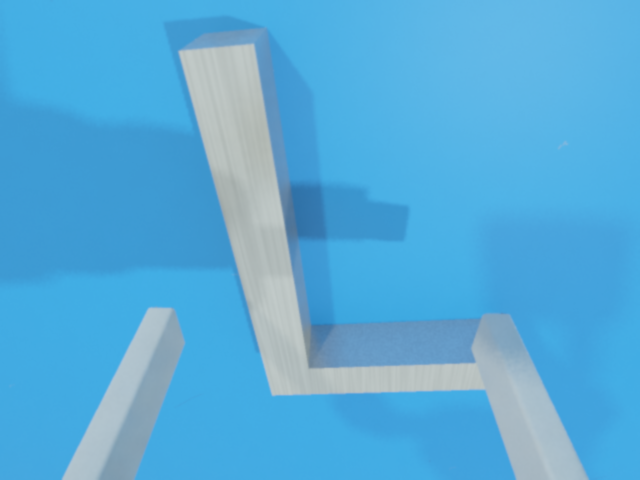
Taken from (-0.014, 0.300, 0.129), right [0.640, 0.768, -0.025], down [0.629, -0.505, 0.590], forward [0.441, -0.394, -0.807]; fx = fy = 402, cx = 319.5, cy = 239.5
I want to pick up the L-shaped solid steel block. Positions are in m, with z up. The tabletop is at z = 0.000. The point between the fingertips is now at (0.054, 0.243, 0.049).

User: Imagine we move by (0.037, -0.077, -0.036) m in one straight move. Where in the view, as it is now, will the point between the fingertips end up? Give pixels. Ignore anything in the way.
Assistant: (252, 378)

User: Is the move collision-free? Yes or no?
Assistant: No
